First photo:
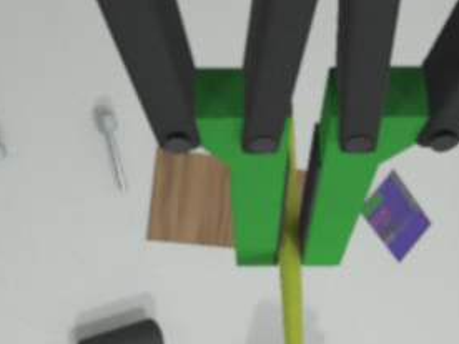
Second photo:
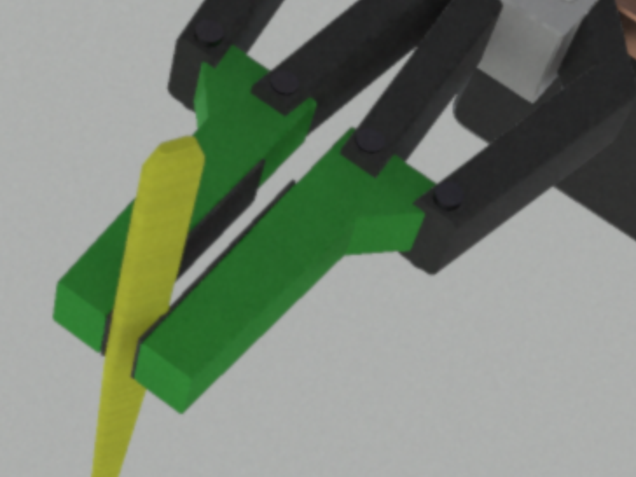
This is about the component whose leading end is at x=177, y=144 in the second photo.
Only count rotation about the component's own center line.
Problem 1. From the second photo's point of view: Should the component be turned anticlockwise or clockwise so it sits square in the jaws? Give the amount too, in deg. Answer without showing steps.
28° anticlockwise
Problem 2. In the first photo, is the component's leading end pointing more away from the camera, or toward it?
Away
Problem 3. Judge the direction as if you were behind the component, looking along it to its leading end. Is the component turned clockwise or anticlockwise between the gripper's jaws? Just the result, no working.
Anticlockwise
